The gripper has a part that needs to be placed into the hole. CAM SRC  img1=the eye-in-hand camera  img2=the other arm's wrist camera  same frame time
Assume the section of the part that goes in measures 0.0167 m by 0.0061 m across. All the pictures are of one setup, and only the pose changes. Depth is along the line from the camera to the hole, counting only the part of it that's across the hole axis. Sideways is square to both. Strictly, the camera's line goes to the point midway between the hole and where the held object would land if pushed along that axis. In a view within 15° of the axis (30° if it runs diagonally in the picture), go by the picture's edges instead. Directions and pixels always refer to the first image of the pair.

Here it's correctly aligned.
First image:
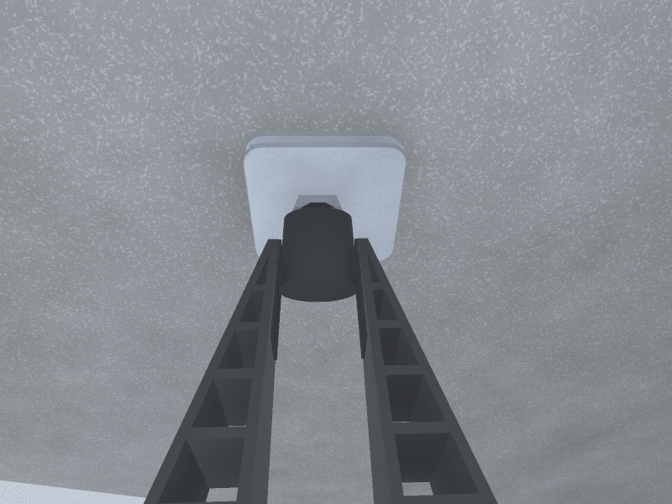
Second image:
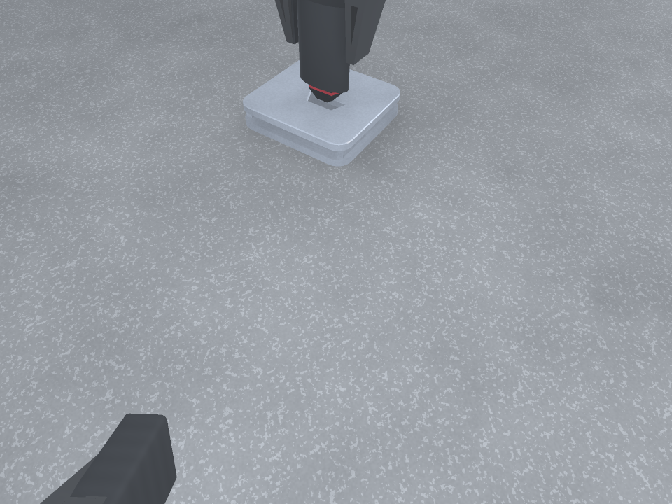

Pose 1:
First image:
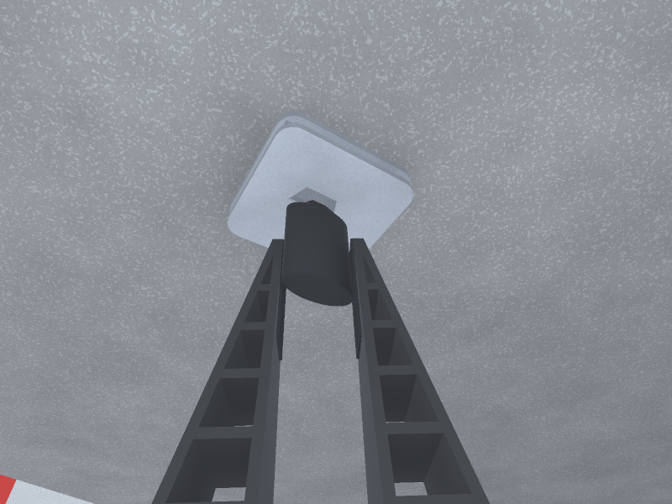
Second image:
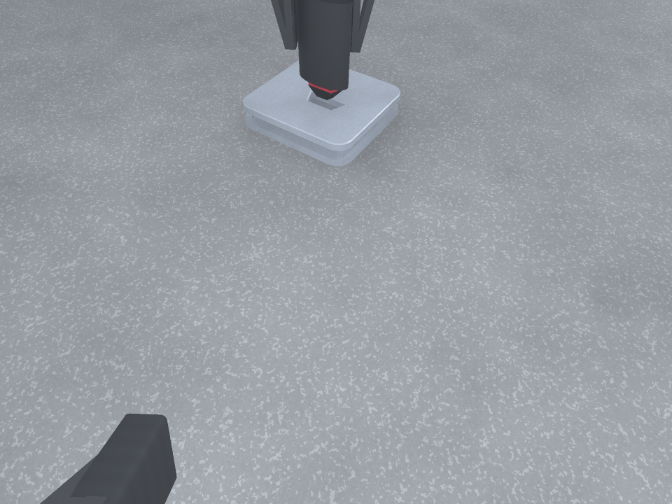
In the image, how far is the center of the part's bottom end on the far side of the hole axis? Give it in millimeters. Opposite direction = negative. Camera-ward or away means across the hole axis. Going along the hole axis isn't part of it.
-0.3
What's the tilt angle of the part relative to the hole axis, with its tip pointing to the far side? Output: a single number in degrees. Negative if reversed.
0
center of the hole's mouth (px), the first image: [316, 202]

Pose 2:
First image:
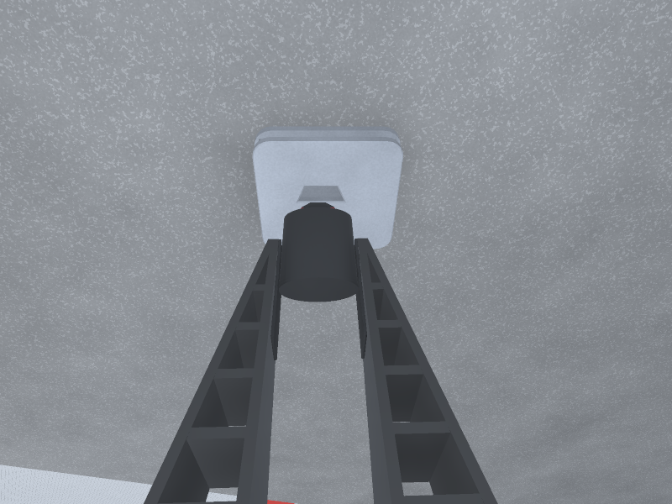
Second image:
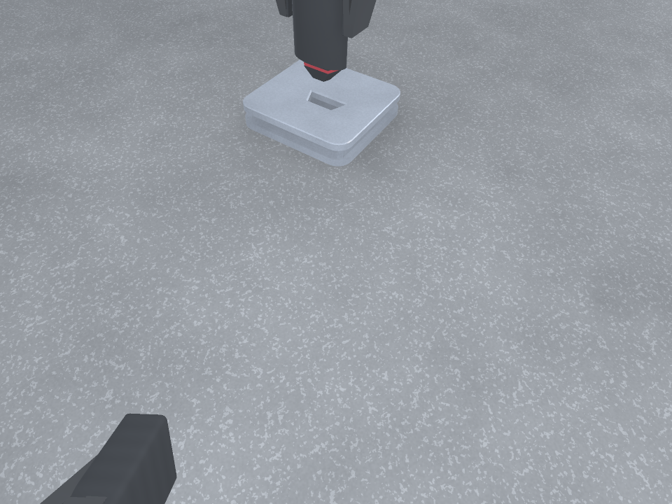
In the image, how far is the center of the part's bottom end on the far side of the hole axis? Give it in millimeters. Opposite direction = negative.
-4.8
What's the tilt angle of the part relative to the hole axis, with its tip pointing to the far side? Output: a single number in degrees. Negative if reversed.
0
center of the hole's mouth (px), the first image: [321, 194]

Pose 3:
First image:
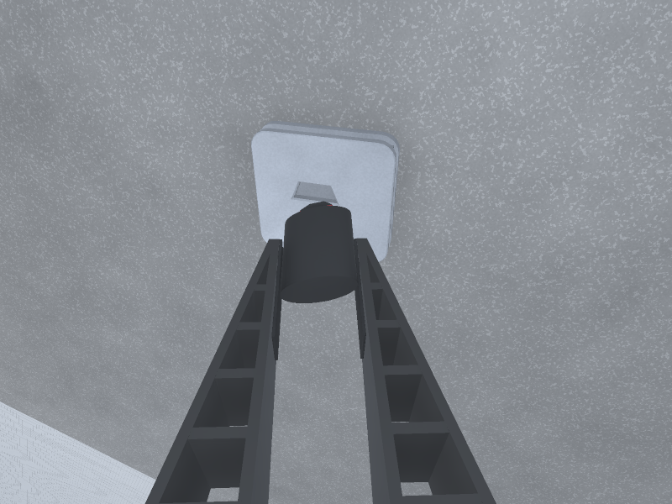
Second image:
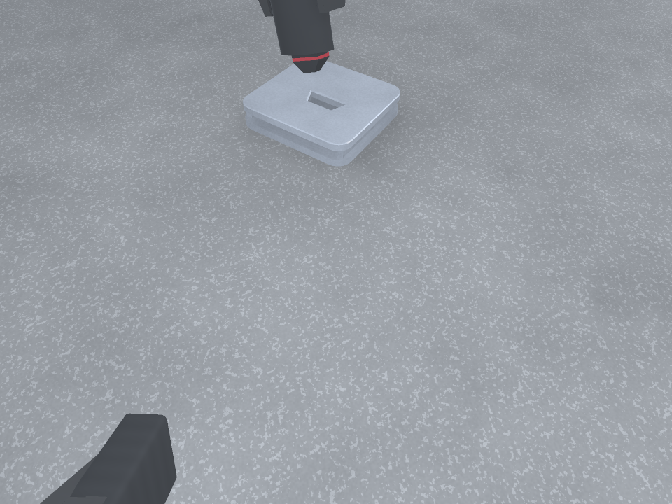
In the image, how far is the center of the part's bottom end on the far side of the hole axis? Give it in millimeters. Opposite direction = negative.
-4.7
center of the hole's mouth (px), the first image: [314, 193]

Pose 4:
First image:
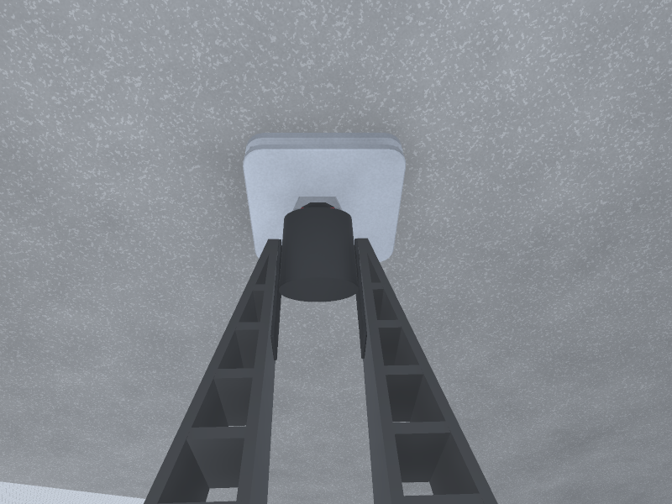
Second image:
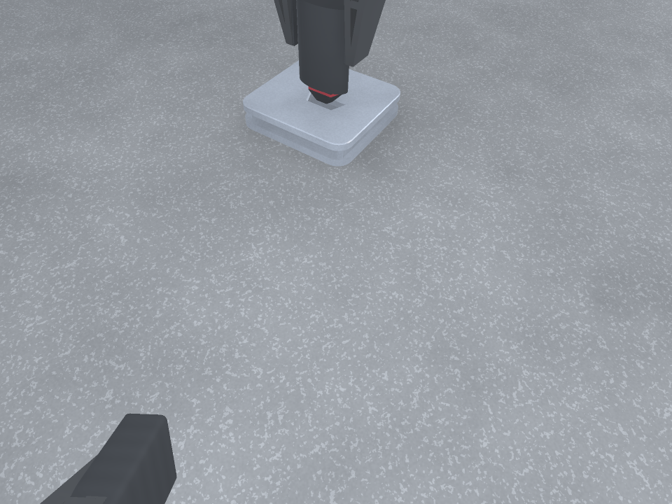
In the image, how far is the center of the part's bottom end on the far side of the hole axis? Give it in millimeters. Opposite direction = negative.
-0.3
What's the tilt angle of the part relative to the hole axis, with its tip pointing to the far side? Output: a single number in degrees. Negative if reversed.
0
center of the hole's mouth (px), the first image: [317, 205]

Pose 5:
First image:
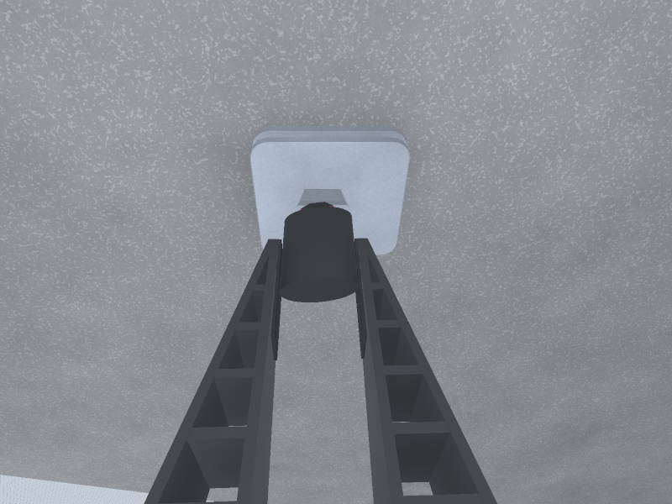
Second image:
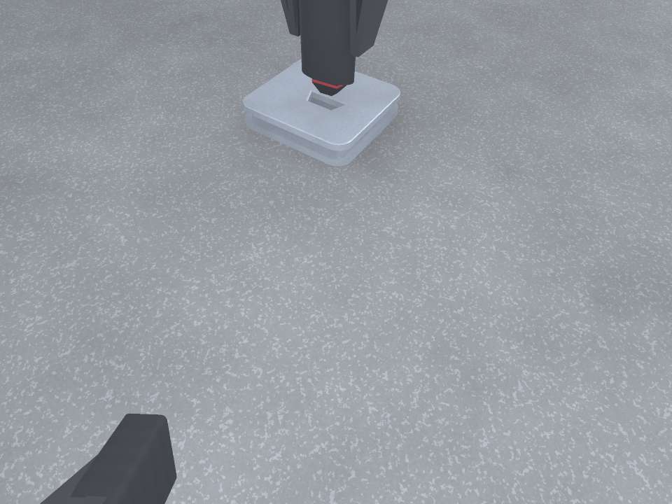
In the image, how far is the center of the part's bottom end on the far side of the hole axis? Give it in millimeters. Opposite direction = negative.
-0.1
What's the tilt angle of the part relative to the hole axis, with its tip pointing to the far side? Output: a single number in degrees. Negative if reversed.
0
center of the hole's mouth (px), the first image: [322, 198]
